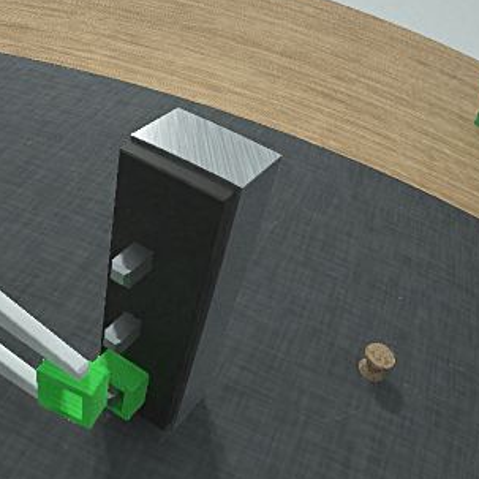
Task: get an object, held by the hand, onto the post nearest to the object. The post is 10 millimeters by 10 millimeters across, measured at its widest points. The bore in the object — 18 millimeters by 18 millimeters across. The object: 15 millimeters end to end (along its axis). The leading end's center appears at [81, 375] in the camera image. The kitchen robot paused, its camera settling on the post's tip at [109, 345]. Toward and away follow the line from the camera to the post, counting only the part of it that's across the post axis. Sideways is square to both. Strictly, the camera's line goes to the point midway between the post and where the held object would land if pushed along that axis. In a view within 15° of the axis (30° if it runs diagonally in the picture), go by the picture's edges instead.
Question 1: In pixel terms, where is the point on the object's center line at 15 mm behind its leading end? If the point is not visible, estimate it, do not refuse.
[64, 400]

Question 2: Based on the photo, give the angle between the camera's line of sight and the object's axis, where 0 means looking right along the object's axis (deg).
59 degrees

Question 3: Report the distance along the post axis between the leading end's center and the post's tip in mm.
22.4 mm

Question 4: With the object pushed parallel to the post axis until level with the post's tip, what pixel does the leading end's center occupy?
[111, 346]

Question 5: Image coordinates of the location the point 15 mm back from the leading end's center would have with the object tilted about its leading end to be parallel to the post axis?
[59, 396]

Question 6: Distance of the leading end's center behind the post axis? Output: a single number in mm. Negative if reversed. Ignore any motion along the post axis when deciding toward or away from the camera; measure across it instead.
-0.8

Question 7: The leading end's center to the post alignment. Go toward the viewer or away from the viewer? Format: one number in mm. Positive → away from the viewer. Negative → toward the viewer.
0.8

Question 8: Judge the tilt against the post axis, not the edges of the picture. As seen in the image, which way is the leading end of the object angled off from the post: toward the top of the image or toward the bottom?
top

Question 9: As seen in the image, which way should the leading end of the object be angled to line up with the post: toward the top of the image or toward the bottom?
bottom

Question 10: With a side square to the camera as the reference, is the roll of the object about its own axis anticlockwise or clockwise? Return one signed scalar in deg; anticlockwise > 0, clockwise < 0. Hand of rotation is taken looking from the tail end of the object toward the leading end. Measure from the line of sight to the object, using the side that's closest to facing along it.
18

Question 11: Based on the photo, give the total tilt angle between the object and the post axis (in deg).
10 degrees
